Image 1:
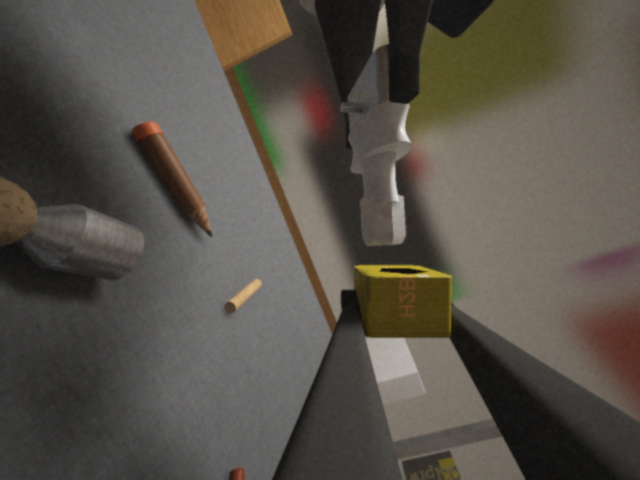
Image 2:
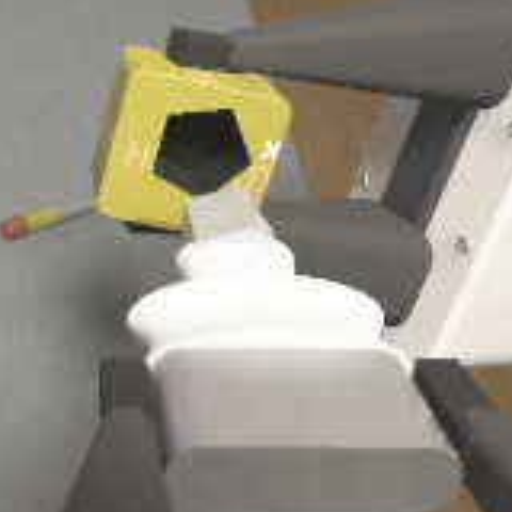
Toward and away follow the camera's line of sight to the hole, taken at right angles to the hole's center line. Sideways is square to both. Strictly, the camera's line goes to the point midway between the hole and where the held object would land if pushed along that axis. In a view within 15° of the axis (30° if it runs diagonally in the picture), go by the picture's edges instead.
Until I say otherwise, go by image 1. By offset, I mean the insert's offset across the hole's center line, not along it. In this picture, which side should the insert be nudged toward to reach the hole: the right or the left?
It should be nudged toward the right.
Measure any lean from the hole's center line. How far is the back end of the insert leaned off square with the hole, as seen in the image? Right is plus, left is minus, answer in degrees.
-4°
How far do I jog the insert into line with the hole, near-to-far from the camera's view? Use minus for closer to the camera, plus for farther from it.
+7.2 mm
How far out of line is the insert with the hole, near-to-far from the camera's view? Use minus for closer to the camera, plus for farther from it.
-7.2 mm
